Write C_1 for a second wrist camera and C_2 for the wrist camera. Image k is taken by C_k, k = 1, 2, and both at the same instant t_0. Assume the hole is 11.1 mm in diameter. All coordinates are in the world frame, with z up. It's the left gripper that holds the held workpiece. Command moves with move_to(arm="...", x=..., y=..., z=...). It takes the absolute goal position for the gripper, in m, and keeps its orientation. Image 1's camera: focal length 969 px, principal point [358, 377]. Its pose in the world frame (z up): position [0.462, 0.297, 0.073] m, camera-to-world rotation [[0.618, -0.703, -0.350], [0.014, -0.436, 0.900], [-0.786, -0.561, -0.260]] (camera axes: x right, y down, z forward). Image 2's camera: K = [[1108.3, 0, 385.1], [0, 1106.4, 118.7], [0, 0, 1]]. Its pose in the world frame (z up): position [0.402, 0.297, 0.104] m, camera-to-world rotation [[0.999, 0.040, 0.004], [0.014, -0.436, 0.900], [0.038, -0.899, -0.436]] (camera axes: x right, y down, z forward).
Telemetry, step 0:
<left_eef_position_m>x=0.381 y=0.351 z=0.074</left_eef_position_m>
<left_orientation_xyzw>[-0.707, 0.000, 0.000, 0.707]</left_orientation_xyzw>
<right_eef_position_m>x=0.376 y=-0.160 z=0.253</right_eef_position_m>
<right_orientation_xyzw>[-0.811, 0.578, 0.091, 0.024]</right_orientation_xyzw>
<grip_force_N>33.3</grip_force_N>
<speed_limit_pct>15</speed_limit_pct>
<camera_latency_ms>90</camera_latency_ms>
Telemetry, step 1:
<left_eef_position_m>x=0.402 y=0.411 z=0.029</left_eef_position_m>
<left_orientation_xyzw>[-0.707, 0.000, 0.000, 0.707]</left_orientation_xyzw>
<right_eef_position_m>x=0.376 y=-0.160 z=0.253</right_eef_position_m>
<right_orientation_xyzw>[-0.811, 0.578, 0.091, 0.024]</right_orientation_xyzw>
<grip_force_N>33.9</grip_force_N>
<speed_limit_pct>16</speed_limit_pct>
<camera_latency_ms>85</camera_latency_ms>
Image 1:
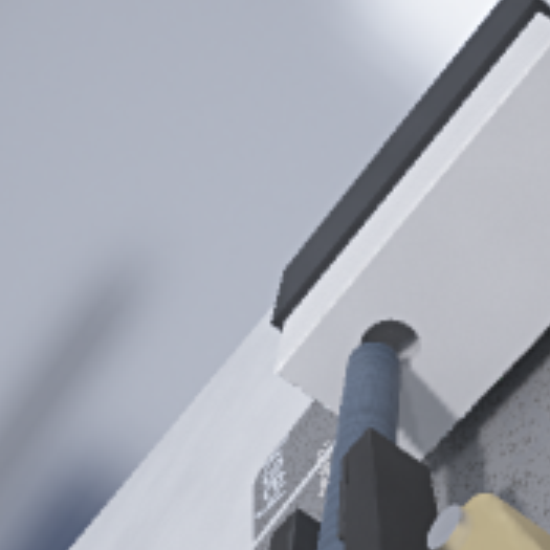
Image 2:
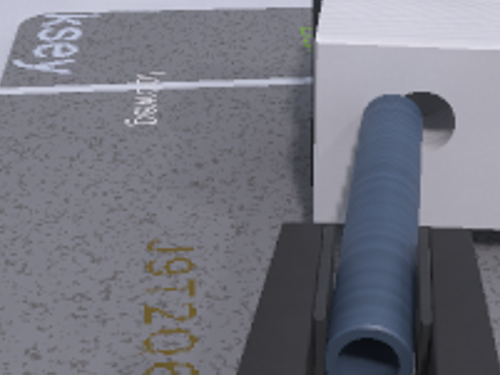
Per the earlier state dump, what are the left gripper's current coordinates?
x=0.402 y=0.411 z=0.029

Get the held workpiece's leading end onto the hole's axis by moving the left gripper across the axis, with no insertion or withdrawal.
move_to(arm="left", x=0.407, y=0.411, z=0.029)
